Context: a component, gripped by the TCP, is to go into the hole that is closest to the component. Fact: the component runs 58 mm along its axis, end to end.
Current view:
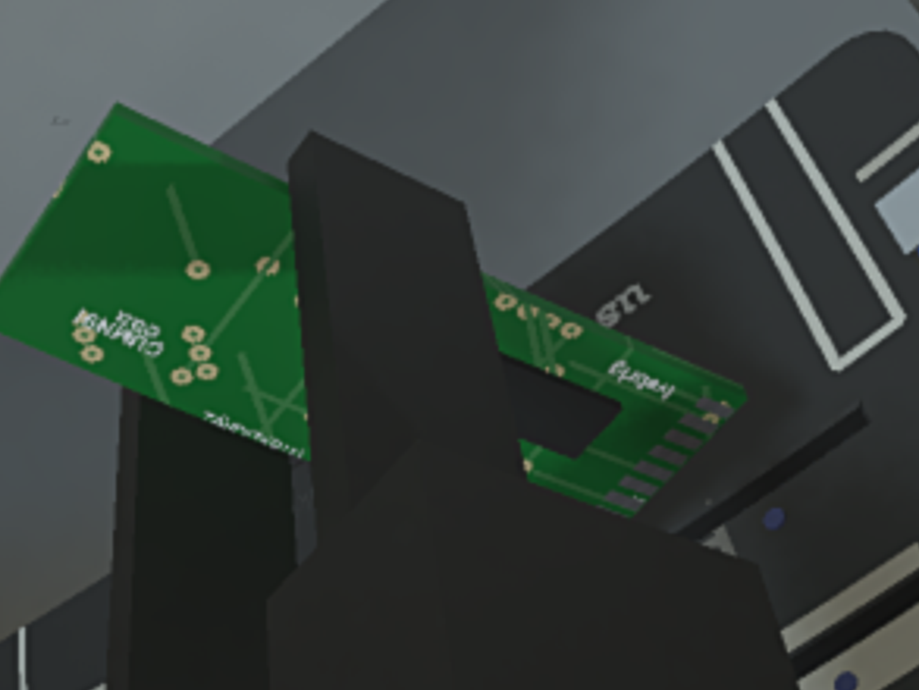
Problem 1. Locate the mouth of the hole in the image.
(760, 484)
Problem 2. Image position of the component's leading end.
(664, 478)
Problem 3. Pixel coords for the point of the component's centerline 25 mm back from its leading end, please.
(422, 382)
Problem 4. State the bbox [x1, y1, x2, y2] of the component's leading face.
[583, 386, 749, 562]
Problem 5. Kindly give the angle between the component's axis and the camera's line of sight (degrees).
54
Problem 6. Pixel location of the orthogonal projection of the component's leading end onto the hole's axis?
(693, 433)
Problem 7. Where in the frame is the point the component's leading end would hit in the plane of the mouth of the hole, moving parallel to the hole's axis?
(732, 526)
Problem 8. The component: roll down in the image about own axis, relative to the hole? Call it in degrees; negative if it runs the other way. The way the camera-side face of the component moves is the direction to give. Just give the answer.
0
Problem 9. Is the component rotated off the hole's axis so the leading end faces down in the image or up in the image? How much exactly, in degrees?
12° up
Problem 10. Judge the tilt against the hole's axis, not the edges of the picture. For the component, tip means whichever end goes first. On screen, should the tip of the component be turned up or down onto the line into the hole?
down
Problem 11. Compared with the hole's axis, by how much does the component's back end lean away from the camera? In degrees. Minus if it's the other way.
13
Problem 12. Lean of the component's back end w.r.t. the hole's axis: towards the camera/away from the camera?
Away
